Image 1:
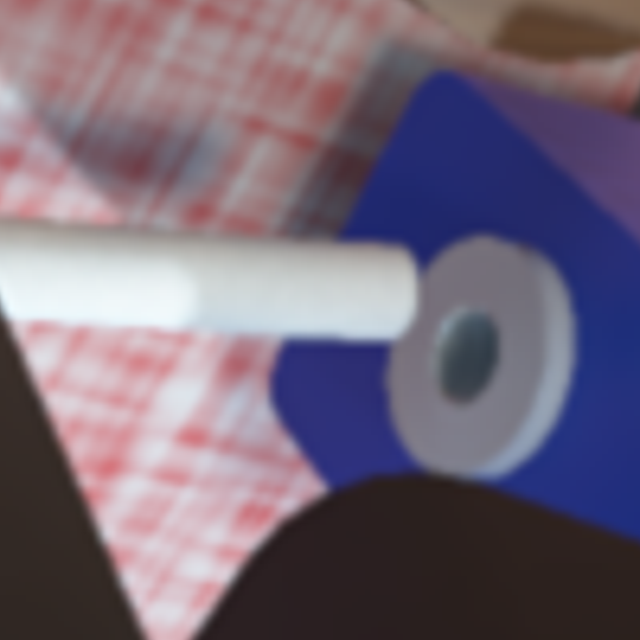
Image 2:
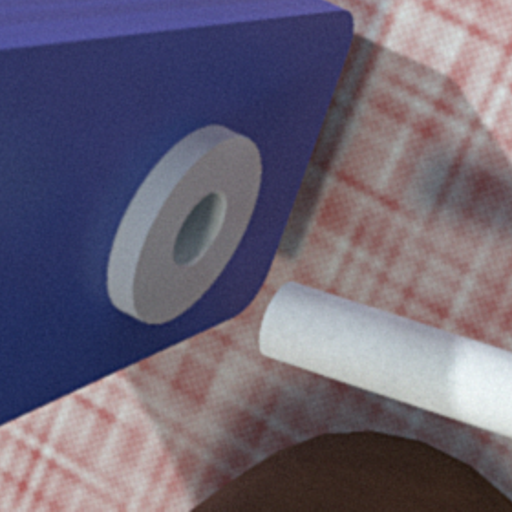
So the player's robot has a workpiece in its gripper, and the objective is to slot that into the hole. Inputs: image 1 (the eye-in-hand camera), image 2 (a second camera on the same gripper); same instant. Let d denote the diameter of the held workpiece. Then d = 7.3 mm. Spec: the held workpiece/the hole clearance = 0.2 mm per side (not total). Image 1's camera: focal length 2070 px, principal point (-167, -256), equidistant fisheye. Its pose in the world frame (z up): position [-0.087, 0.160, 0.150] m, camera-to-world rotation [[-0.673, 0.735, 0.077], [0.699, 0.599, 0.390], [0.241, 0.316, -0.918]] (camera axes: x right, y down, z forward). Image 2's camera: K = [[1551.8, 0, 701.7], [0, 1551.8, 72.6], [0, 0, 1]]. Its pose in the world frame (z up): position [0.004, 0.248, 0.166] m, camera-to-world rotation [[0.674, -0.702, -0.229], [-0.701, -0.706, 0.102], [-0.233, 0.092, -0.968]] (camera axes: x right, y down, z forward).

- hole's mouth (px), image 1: (465, 355)
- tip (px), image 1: (390, 292)
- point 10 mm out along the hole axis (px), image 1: (370, 339)
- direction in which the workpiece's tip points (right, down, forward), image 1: [0.94, 0.17, 0.28]
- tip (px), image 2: (279, 318)
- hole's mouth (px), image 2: (200, 230)
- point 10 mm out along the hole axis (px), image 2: (289, 274)
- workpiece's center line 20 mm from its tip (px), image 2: (473, 382)
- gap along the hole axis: 10.6 mm
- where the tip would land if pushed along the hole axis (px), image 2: (185, 271)
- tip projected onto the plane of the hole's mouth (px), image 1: (491, 311)

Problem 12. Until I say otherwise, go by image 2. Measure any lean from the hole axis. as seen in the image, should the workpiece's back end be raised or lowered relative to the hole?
it should be lowered.

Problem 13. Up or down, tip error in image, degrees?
Down 8°

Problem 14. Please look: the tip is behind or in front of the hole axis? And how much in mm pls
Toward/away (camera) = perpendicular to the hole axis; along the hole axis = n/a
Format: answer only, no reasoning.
behind, 1.7 mm

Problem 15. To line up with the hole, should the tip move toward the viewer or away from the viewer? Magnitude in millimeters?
toward, 1.7 mm
